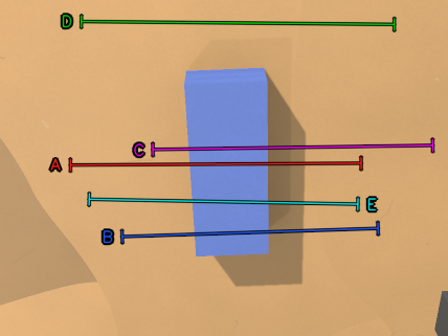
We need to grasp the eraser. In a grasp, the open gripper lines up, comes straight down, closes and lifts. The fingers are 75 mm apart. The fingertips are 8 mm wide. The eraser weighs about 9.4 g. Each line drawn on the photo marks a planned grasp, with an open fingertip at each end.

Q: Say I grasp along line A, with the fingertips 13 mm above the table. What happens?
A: The fingers miss it, and close on air.
